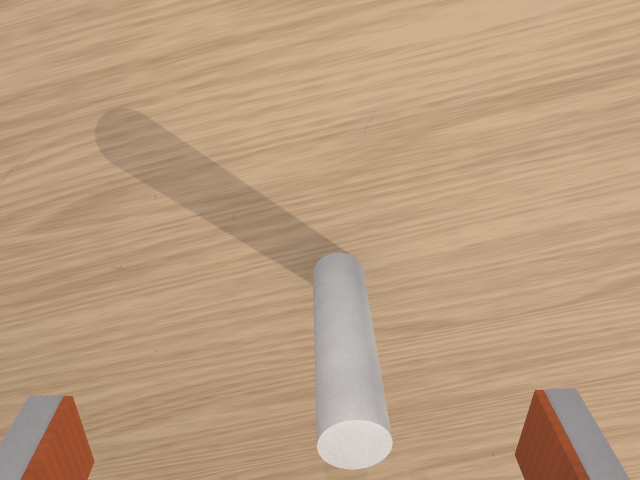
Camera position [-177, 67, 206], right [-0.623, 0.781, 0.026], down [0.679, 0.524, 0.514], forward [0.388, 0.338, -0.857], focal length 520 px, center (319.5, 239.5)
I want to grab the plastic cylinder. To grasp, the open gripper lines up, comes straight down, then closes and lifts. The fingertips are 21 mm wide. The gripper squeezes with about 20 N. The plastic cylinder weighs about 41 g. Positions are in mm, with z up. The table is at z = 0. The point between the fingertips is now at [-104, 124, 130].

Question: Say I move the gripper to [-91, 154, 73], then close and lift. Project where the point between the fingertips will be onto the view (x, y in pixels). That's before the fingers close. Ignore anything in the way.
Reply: [352, 343]

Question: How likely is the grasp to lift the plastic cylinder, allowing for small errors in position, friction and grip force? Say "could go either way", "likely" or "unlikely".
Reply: unlikely

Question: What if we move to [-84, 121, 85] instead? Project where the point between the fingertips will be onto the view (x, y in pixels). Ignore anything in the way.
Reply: [259, 334]

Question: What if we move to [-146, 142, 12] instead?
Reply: [408, 139]
